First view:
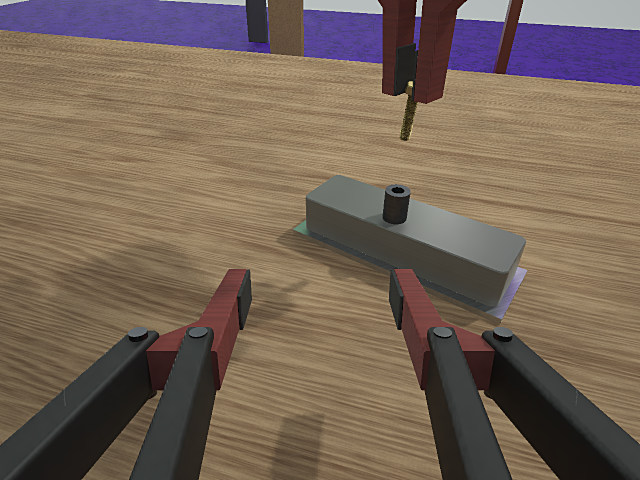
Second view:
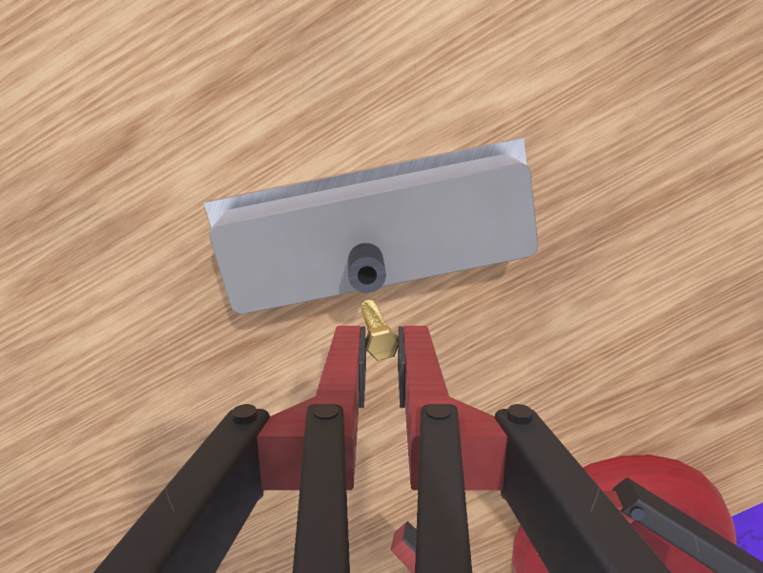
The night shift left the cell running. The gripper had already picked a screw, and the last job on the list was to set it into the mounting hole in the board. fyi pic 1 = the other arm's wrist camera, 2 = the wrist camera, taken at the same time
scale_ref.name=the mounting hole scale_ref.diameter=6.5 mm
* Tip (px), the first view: [404, 138]
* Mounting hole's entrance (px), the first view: [397, 190]
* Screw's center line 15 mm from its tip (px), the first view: [411, 108]
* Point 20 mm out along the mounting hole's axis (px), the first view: [402, 153]
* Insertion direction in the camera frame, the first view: [-0.01, 0.81, 0.59]
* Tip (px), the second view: [369, 307]
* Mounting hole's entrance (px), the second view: [367, 275]
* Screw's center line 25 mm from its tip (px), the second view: [382, 345]
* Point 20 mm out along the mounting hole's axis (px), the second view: [369, 297]
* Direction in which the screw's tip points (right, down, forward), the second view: [-0.15, -0.35, 0.92]
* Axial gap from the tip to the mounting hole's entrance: 27.4 mm
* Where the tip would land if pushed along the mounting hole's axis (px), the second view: [366, 275]
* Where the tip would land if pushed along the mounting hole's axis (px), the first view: [397, 190]

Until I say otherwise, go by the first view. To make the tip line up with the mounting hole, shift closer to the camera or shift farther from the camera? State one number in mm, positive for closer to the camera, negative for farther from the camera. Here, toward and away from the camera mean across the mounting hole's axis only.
0.2

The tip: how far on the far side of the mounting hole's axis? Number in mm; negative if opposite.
0.2

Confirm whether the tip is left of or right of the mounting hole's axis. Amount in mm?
Left, 0.2 mm
